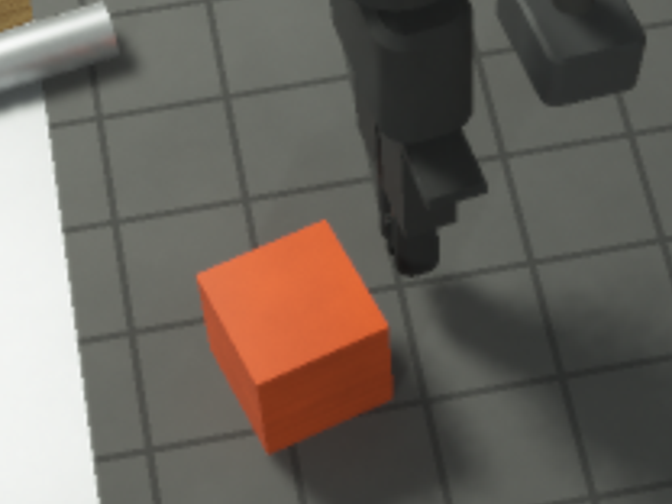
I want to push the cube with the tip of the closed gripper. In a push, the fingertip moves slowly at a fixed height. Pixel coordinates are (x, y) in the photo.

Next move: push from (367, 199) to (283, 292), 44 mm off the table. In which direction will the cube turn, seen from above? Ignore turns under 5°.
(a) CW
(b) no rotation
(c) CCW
c
